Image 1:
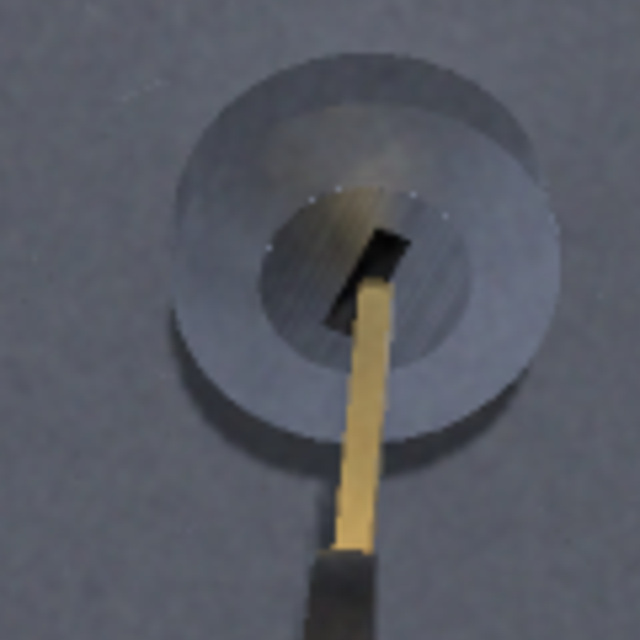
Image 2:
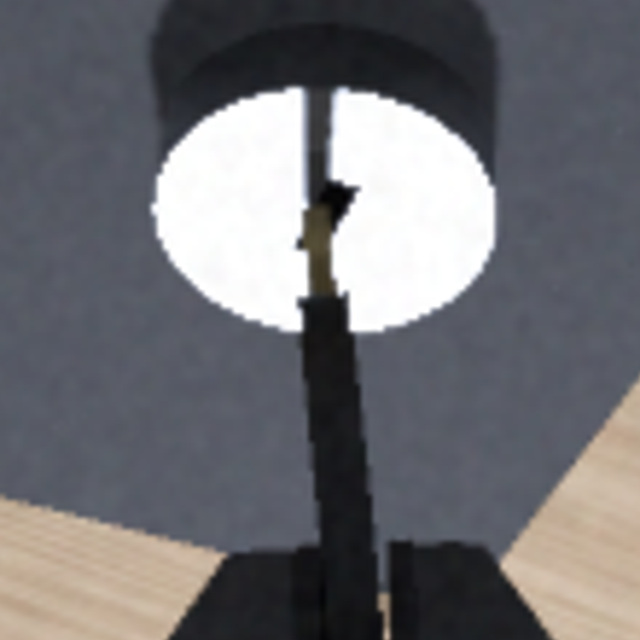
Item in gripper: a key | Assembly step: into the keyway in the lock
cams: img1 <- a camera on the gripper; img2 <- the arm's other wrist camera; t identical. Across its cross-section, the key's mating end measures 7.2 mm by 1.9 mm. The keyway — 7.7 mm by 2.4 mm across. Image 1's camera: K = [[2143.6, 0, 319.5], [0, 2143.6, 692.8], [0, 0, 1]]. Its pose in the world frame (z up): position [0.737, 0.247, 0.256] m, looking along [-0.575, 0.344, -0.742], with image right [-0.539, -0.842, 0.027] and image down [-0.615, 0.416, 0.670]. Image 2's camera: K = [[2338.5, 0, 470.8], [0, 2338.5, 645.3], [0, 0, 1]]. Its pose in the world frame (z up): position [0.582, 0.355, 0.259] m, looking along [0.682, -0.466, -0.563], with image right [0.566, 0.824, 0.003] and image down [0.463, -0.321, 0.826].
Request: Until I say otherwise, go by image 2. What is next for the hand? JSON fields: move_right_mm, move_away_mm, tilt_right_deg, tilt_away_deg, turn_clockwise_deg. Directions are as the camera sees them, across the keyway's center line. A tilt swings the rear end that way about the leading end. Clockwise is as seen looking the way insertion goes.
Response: {"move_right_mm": 0.7, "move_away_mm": 0.3, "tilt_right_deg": -4, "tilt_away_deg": 16, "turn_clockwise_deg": 26}
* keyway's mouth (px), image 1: [366, 283]
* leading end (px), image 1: [377, 293]
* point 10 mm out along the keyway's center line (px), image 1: [373, 373]
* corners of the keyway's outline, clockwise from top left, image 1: [376, 225], [412, 240], [356, 338], [321, 324]
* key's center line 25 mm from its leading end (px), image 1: [347, 629]
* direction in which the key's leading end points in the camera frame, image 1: [0.08, -0.84, 0.53]
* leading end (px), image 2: [315, 220]
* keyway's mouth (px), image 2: [326, 218]
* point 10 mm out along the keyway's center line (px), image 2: [321, 324]
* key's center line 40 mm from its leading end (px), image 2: [350, 565]
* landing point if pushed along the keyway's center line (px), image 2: [315, 215]
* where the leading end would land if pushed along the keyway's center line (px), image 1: [377, 288]
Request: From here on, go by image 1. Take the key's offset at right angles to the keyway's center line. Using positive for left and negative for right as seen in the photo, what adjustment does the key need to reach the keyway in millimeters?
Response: +0.7 mm
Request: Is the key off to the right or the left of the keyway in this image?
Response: The right
